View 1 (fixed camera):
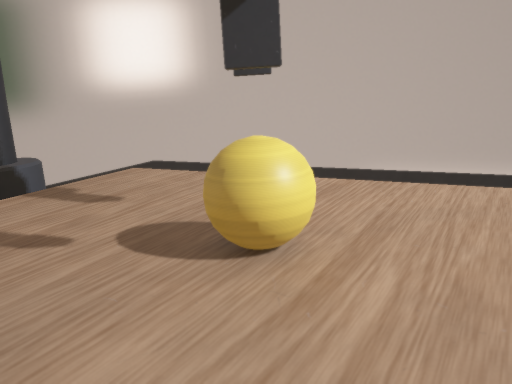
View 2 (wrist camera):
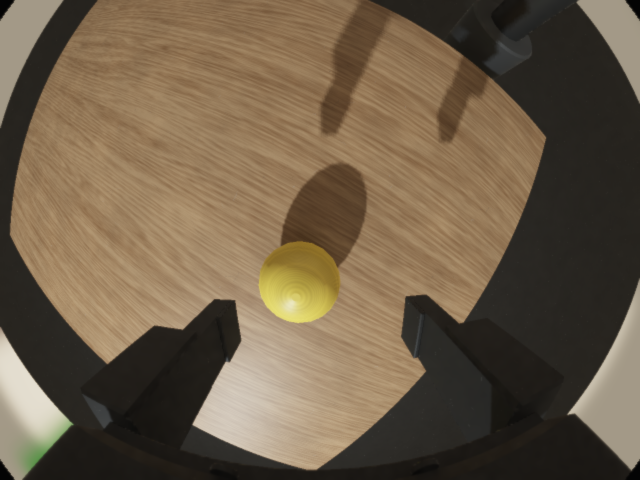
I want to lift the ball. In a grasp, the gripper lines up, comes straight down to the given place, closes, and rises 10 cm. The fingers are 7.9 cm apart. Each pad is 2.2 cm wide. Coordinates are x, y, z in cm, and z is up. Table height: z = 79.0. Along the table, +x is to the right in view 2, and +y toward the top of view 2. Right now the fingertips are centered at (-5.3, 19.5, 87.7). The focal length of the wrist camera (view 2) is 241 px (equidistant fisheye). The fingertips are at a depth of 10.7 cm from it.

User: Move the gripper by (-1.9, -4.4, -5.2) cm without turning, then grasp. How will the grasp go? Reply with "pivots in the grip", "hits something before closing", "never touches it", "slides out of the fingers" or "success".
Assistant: never touches it
